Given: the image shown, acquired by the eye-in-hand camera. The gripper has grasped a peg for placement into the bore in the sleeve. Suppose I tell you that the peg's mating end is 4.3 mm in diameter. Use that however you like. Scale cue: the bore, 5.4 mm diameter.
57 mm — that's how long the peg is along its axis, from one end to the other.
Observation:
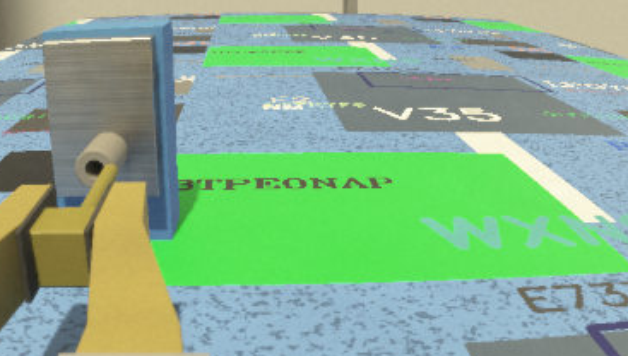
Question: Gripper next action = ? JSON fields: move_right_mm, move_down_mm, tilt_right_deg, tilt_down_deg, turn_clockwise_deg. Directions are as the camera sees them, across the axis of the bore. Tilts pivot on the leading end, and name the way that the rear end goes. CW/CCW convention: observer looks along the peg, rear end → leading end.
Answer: {"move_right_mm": -4.7, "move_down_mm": -0.1, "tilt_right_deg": -3, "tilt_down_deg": 1, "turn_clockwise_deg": 0}
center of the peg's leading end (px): [110, 171]
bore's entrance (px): [94, 169]
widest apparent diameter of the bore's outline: 20 px
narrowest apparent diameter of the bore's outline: 18 px
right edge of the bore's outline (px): [104, 169]
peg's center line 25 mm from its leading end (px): [93, 203]
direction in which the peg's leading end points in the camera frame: [-0.04, -0.35, 0.94]
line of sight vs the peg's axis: 20 degrees
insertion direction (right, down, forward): [0.00, -0.37, 0.93]
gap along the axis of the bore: 1.3 mm
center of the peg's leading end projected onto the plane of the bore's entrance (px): [111, 170]
